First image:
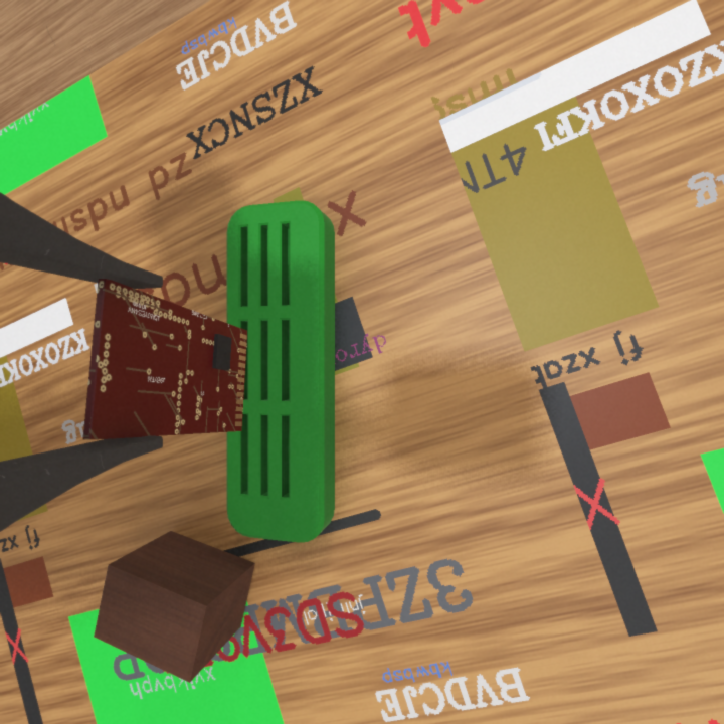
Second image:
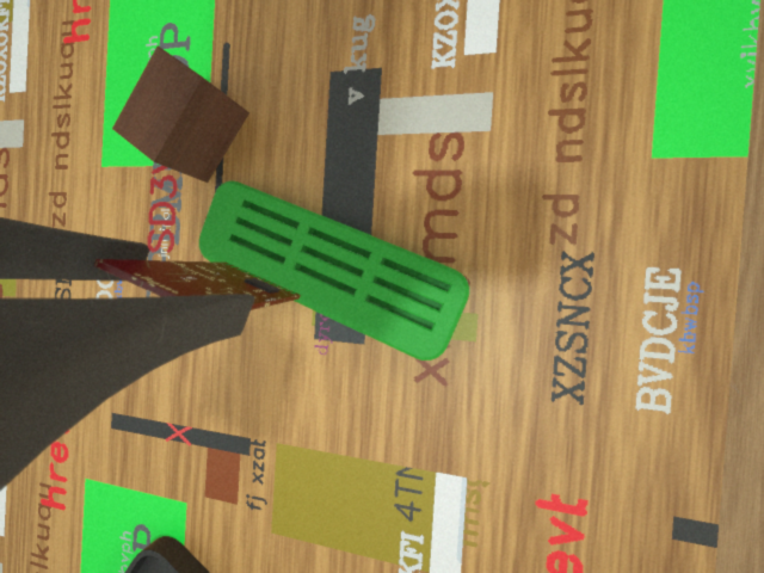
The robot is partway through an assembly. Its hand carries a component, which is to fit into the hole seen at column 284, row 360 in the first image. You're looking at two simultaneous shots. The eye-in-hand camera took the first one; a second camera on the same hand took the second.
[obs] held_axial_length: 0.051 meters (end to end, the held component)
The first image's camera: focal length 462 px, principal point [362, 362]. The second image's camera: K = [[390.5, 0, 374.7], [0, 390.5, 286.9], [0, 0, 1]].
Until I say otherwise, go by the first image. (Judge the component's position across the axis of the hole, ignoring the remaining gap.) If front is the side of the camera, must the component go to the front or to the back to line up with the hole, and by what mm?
To the back, 4 mm.
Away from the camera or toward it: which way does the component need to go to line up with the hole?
away
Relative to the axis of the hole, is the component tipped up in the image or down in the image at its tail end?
up
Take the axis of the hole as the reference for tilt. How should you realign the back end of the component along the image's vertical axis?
Tilt it down
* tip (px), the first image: [242, 380]
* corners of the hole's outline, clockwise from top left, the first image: [280, 319], [288, 319], [288, 401], [280, 401]
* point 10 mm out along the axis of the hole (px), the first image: [272, 360]
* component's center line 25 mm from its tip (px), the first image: [187, 371]
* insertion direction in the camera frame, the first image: [0.25, 0.00, 0.97]
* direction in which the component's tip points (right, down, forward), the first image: [0.25, 0.12, 0.96]
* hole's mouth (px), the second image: [323, 278]
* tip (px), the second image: [262, 280]
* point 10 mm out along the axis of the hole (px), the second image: [314, 278]
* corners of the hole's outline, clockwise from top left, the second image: [295, 262], [355, 289], [353, 295], [293, 268]
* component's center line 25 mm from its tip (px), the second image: [221, 283]
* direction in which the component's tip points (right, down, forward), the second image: [0.15, -0.05, 0.99]
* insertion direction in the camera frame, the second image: [0.25, 0.00, 0.97]
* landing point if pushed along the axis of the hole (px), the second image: [309, 281]
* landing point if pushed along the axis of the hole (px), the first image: [294, 376]
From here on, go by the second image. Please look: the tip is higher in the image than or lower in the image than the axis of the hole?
lower
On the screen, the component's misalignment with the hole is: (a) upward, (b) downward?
(b) downward
